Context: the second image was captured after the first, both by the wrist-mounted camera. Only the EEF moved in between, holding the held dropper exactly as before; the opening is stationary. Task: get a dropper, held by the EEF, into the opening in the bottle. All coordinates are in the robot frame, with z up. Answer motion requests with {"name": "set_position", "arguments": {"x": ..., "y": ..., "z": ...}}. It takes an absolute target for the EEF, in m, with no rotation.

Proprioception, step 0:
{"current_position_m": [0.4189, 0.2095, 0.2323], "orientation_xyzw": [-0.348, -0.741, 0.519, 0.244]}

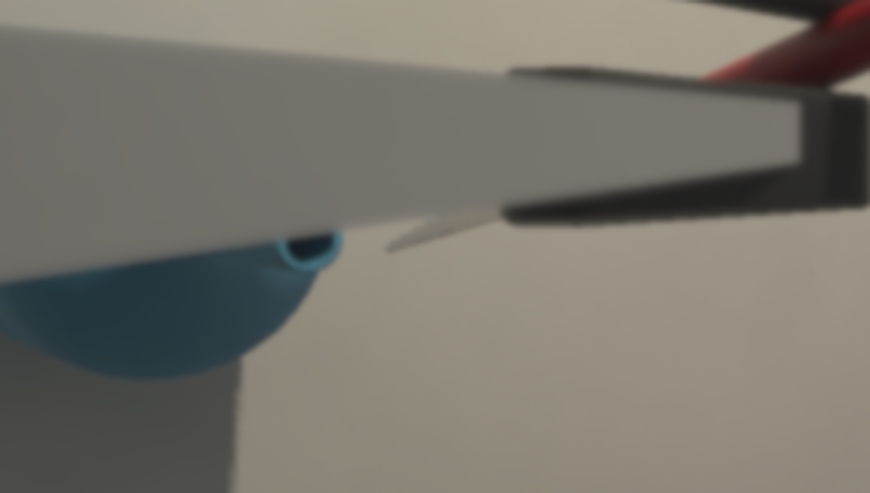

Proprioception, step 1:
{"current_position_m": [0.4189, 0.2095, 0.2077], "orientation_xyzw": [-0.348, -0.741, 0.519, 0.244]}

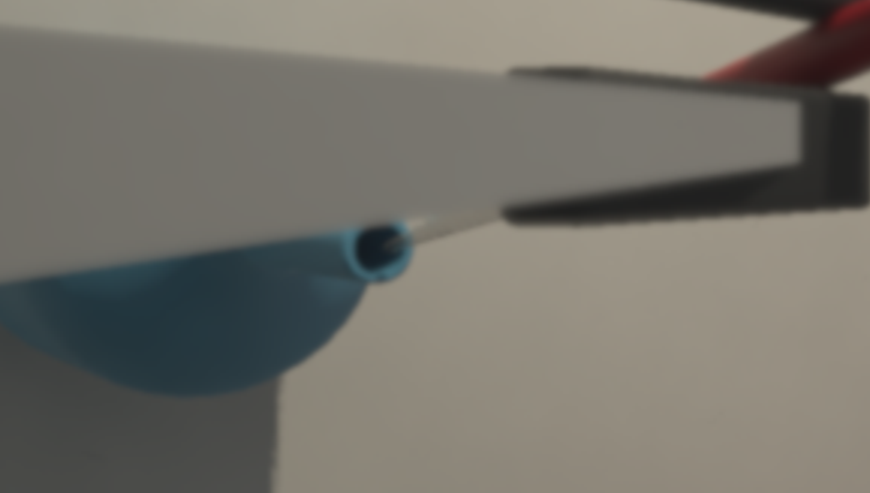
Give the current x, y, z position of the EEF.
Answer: [0.4189, 0.2095, 0.2077]
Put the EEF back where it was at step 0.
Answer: {"name": "set_position", "arguments": {"x": 0.4189, "y": 0.2095, "z": 0.2323}}
